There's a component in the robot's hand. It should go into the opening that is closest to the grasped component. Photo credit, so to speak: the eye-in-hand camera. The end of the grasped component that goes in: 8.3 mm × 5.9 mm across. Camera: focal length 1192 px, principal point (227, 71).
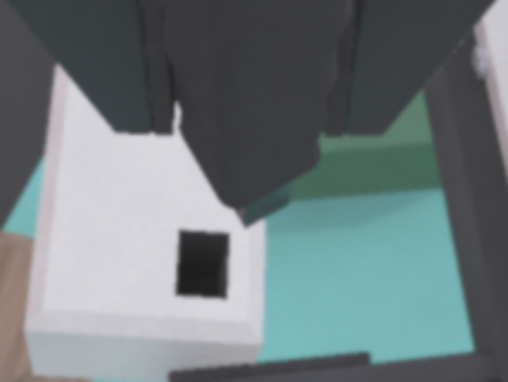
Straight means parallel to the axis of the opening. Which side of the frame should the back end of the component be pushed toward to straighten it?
Right
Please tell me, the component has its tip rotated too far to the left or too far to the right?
Too far to the right.
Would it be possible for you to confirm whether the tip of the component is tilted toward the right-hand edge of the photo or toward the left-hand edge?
It is tilted toward the right-hand edge.
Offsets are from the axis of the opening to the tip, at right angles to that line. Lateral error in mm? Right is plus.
3.5 mm
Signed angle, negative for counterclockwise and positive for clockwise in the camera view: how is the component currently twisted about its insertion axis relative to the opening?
-32°
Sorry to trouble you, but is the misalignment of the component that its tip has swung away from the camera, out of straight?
Yes
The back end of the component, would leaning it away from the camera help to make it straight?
Yes
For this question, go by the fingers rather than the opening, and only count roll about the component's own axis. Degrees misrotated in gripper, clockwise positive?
-30°
